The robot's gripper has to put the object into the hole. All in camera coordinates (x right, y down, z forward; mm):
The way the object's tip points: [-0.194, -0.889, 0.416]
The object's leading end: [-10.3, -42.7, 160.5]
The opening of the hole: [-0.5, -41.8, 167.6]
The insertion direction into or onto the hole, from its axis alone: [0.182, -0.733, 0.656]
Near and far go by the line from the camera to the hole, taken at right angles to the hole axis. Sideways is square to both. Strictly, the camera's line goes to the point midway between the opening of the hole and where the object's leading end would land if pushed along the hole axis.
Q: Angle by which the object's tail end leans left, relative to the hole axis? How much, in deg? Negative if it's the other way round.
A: -25.6
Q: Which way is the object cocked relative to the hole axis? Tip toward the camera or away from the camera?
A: toward
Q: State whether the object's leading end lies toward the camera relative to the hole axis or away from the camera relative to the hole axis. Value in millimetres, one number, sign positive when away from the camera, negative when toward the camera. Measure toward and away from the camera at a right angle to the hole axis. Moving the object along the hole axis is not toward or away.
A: -2.9
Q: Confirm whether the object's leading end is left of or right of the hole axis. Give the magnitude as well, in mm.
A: left, 10.3 mm
